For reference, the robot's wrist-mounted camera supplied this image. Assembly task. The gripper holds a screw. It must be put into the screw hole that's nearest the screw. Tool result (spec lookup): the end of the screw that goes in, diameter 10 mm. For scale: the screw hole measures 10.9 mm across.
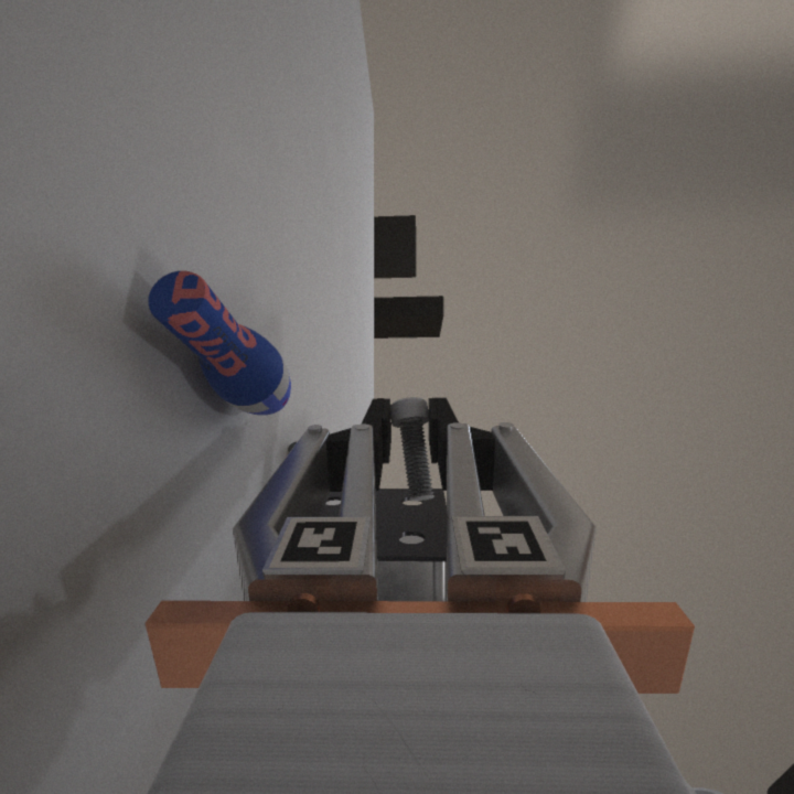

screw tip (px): (421,499)
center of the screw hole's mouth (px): (411,537)
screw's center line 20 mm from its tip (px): (414,448)
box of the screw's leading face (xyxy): [409, 497, 434, 501]
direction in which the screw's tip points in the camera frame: [0.12, 0.94, -0.31]
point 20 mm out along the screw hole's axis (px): (411,489)
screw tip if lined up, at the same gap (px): (411,495)
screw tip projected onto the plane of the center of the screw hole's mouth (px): (422,541)
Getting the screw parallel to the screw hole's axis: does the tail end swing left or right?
right
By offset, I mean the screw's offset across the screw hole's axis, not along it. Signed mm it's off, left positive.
-4.1 mm
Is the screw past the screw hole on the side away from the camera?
No
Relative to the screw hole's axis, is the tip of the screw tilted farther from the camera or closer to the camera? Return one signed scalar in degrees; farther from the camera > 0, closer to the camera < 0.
-27
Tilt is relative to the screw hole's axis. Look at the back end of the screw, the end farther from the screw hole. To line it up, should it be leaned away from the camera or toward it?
Toward it
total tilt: 28 degrees
